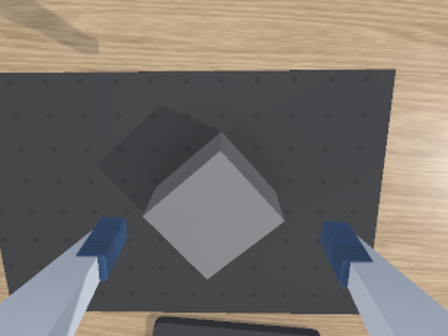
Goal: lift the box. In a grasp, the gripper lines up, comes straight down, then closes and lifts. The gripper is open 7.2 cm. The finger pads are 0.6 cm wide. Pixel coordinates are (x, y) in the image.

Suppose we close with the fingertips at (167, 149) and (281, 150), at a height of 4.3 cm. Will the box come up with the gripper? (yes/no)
no
